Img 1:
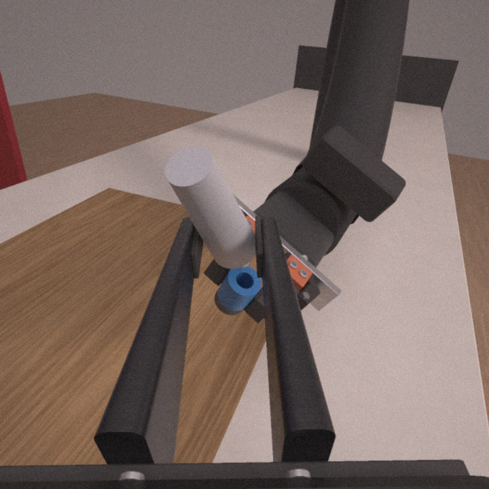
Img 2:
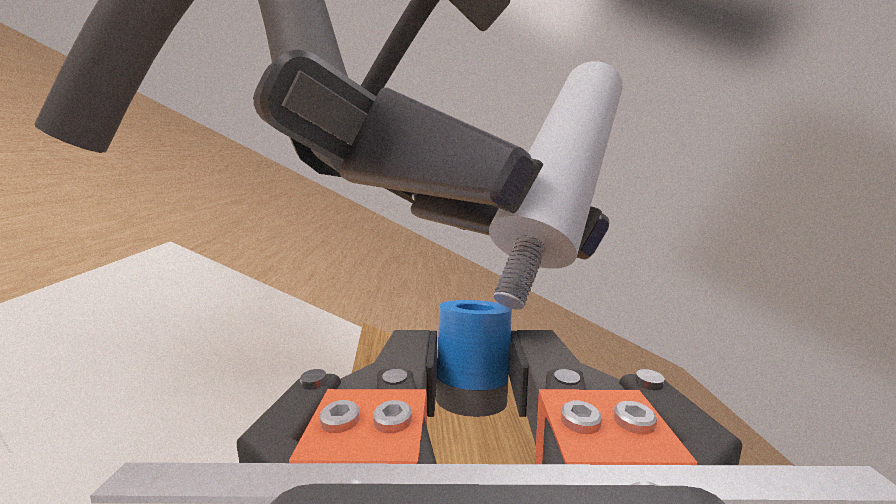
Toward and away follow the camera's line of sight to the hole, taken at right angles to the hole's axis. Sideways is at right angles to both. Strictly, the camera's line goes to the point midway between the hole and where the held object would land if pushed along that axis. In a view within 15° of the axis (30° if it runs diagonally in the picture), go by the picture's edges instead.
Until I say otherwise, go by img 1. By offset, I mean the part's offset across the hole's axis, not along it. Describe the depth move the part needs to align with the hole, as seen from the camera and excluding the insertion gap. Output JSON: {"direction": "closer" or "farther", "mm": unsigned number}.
{"direction": "closer", "mm": 7}

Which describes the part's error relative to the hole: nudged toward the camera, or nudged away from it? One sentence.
It's nudged away from the camera.

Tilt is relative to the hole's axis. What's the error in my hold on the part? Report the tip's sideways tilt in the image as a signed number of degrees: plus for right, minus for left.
24.6°

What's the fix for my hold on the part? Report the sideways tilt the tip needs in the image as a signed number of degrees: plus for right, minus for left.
-24.6°

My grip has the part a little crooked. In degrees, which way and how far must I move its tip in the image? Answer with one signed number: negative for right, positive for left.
24.6°

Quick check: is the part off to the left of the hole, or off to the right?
It's off to the left.

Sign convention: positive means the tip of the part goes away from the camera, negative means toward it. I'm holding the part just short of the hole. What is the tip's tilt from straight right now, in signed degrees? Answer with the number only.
25.6

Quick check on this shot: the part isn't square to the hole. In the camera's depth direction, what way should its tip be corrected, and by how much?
Toward the camera, 25.6°

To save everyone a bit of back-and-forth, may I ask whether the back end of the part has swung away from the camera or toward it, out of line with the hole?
Toward
